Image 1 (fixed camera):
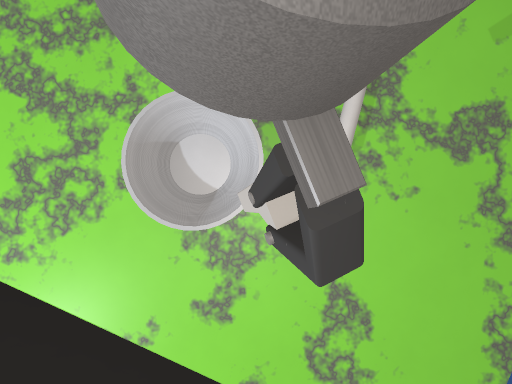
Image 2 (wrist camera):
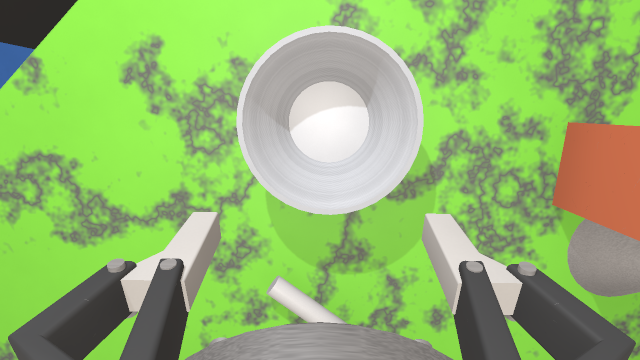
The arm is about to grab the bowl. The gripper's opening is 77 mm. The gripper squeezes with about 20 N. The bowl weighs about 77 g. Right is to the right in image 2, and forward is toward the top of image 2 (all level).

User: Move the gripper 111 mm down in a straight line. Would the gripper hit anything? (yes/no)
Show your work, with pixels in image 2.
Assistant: Path of the gripper's tip: (321, 226) to (321, 175)
Height above the table: 132 mm to 21 mm
After 95 mm, a finger hits the bowl at (387, 188).
Answer: yes
